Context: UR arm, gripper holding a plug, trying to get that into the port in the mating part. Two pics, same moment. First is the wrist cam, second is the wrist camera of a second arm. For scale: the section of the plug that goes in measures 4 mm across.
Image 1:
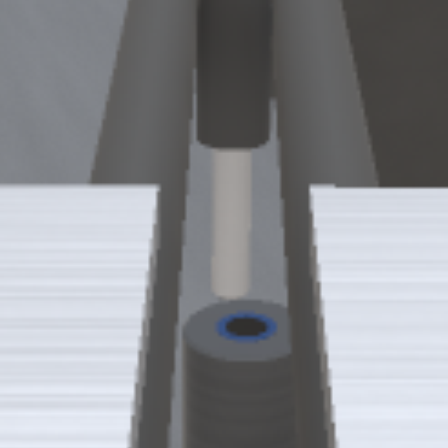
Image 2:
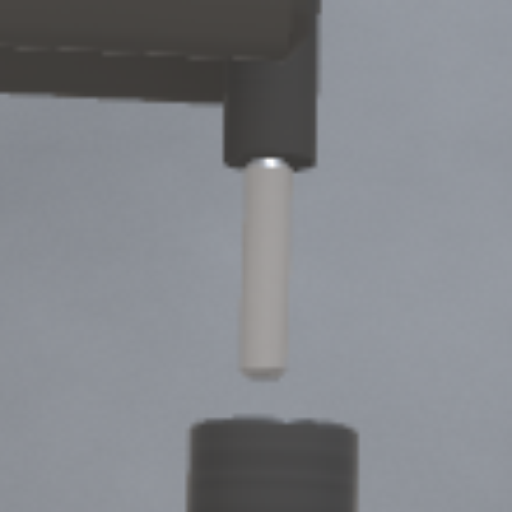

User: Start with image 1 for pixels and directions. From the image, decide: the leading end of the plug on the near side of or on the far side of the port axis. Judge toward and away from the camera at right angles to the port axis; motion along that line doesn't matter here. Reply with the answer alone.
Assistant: near side
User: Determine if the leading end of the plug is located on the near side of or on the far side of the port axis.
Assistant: near side
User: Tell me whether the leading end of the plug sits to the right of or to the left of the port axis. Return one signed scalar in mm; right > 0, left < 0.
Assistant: -1.7
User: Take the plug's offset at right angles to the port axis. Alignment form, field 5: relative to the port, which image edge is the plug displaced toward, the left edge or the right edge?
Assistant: Left edge
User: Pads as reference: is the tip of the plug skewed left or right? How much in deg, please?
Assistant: 0.7° left
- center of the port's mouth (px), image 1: (246, 327)
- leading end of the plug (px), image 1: (230, 294)
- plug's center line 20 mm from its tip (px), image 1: (233, 118)
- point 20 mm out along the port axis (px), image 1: (247, 153)
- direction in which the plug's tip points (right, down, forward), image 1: [-0.02, 0.98, 0.22]
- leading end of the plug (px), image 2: (262, 377)
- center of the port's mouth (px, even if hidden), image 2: (274, 427)
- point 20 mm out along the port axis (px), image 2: (281, 186)
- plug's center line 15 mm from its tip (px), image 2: (267, 198)
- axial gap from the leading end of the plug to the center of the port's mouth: 4.3 mm
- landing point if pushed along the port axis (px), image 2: (260, 429)
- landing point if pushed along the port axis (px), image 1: (230, 331)
